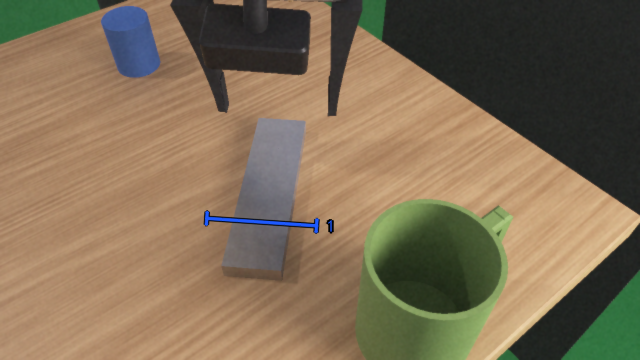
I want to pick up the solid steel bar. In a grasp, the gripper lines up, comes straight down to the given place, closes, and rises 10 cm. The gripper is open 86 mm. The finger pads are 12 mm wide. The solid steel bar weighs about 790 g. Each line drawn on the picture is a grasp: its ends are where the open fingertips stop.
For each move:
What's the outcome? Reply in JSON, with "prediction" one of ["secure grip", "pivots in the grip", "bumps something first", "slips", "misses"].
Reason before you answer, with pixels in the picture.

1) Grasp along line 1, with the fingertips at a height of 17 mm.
Open fingertips: [206, 218] and [316, 225]
Way in: clear.
Between the pads: nothing. They close 3 mm short of it.
Answer: {"prediction": "misses"}
